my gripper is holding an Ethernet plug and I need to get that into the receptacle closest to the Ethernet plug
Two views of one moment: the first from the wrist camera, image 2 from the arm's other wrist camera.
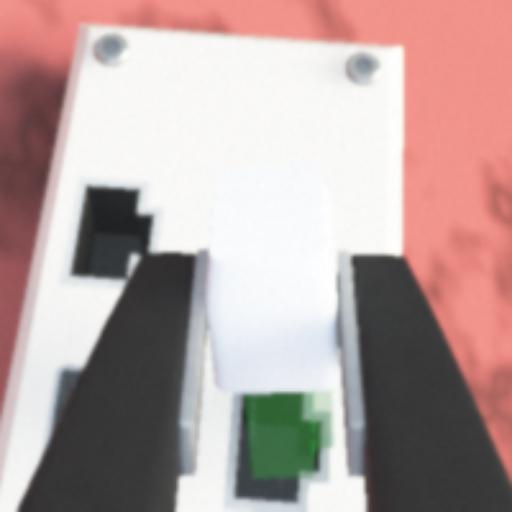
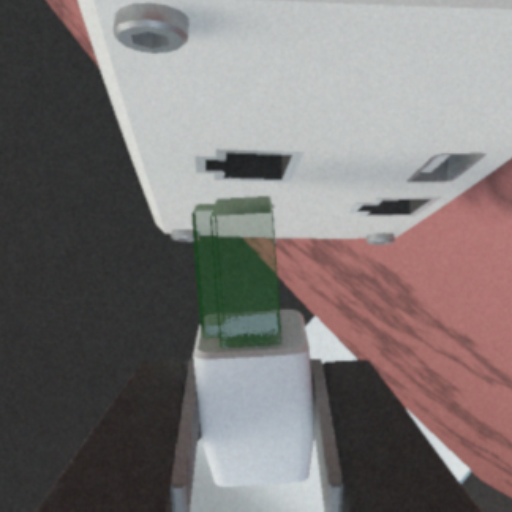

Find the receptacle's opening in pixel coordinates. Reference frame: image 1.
(269, 442)
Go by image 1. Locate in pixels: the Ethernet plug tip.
(284, 430)
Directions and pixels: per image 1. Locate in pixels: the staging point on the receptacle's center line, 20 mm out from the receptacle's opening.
(275, 387)
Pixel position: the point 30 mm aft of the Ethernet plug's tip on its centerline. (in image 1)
(269, 230)
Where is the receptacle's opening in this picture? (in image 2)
(256, 167)
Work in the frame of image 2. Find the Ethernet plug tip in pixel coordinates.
(242, 205)
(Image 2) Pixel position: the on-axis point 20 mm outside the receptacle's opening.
(252, 342)
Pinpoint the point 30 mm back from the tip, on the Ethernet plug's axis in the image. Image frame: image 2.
(259, 441)
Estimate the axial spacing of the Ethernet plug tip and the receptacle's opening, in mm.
4.5 mm
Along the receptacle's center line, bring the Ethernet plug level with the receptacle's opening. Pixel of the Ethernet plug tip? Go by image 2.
(243, 166)
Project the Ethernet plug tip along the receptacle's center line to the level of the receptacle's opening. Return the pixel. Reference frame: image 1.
(282, 442)
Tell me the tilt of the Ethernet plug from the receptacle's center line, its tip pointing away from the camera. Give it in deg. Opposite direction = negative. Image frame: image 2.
-21
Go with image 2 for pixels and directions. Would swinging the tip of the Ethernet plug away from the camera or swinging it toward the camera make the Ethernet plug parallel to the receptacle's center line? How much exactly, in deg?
Away, 21 degrees
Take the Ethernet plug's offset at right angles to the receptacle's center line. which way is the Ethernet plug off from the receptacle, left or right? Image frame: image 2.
left
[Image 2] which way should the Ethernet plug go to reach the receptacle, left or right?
right
